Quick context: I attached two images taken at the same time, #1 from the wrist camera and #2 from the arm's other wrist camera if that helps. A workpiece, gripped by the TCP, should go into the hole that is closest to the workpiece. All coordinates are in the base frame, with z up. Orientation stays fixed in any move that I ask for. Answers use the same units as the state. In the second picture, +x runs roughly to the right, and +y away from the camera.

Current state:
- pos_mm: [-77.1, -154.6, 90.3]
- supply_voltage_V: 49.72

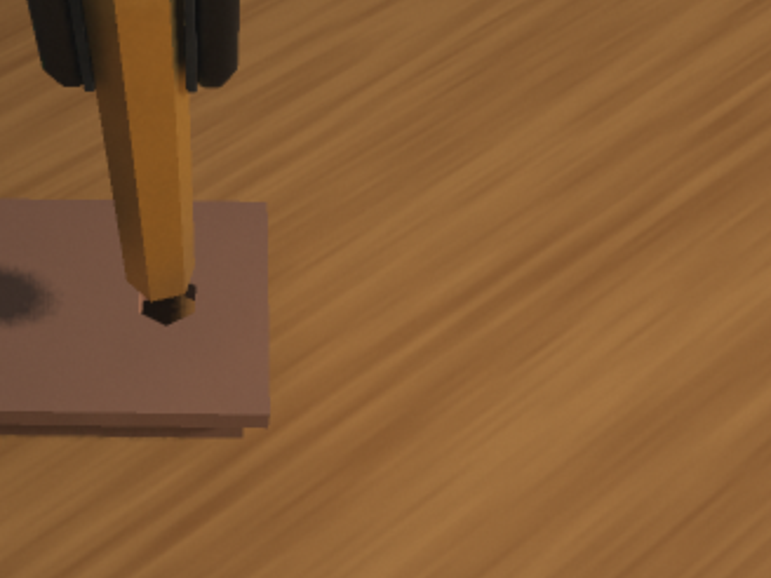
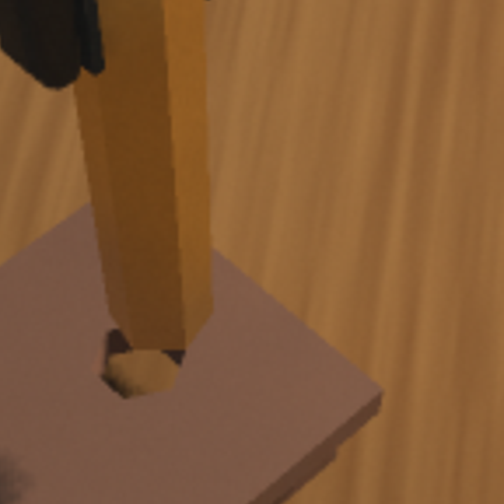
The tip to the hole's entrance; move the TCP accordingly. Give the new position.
[-79.9, -151.0, 79.2]

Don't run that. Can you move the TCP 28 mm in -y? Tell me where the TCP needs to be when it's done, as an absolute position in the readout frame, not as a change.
[-77.1, -182.6, 90.3]
